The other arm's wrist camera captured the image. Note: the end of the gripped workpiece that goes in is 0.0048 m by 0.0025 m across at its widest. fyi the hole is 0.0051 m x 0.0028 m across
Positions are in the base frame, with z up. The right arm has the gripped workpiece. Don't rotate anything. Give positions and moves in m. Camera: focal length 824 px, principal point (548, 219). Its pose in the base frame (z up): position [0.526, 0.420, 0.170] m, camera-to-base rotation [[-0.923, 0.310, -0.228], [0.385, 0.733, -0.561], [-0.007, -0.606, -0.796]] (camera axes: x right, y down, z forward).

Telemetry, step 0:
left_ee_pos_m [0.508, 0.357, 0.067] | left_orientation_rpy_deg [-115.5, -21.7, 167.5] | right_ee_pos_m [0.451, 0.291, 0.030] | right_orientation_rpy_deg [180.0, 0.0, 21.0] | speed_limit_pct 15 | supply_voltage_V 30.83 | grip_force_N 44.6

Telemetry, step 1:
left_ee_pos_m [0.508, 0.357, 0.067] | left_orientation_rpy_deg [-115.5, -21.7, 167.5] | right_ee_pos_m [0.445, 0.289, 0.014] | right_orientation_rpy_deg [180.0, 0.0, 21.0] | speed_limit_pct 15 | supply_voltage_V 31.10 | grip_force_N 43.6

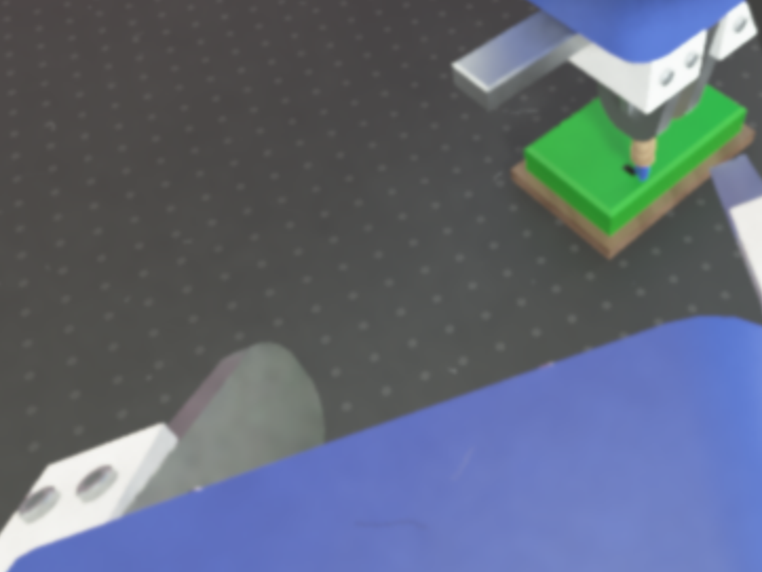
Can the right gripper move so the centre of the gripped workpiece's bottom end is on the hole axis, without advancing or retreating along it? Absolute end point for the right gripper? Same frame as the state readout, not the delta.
[0.447, 0.285, 0.014]
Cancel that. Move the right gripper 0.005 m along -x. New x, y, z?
[0.440, 0.289, 0.014]
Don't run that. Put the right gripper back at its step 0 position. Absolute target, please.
[0.451, 0.291, 0.030]
